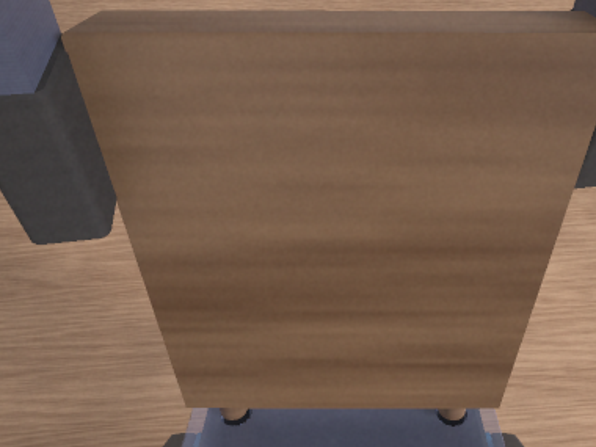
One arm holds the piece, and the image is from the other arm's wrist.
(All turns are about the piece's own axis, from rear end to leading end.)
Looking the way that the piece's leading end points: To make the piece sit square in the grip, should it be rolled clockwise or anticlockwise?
Anticlockwise
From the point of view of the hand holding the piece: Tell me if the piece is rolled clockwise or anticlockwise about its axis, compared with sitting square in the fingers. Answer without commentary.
Clockwise
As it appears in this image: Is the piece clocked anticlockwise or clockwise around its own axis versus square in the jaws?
Clockwise
